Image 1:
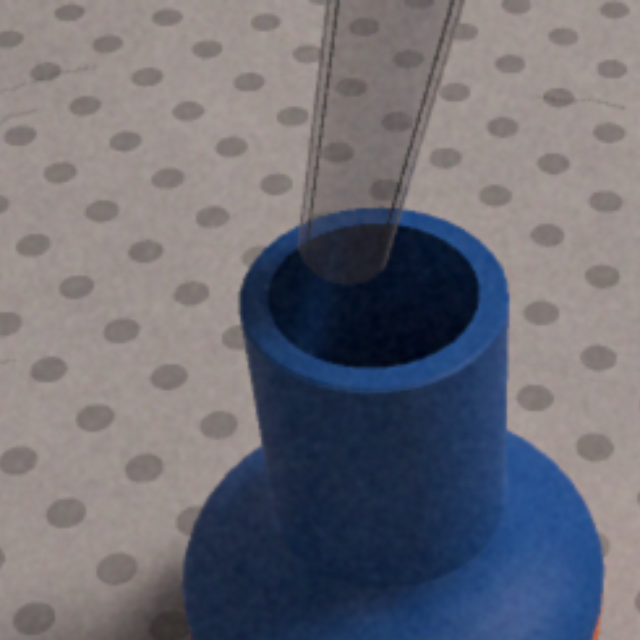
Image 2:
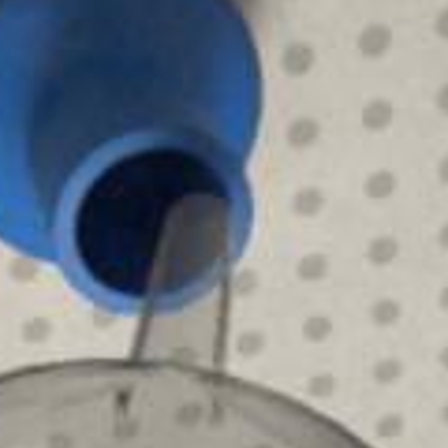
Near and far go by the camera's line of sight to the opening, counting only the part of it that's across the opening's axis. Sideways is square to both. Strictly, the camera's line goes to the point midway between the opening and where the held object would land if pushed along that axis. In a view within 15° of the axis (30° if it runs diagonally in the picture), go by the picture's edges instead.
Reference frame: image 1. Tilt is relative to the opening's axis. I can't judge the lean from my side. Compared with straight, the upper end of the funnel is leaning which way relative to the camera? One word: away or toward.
toward

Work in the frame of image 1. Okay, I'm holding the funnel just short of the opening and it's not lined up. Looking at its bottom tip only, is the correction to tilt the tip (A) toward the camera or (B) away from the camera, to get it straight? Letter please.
A

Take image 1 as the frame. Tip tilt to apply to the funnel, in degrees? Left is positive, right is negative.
-11°

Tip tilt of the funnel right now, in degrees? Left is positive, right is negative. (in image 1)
+11°

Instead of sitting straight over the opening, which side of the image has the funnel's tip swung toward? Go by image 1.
Left

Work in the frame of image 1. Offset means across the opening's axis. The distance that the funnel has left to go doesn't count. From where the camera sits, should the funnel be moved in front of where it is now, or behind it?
in front

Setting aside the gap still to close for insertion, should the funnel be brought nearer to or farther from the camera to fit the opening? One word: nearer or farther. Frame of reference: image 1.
nearer

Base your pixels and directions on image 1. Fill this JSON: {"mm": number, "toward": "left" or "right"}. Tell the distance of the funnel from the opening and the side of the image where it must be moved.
{"mm": 2.7, "toward": "right"}

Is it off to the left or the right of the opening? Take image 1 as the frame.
left
